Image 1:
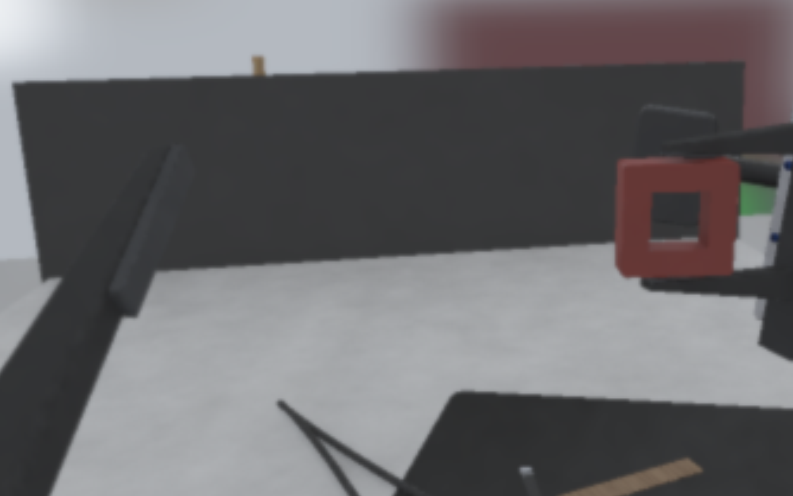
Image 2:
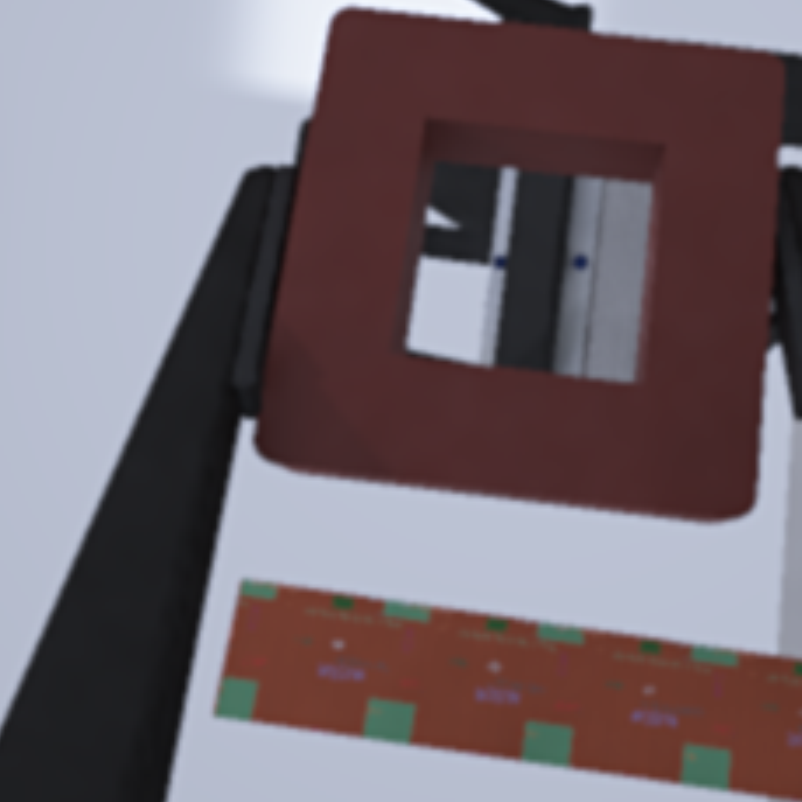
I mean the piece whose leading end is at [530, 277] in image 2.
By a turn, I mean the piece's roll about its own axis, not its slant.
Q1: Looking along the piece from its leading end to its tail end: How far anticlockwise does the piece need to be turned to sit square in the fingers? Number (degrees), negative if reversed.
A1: -7

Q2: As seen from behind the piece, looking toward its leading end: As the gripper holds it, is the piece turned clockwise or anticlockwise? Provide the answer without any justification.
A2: clockwise

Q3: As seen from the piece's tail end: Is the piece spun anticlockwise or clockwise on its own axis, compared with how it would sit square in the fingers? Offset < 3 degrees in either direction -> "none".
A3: clockwise

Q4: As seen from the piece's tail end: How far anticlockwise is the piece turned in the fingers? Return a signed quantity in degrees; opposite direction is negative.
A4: -7
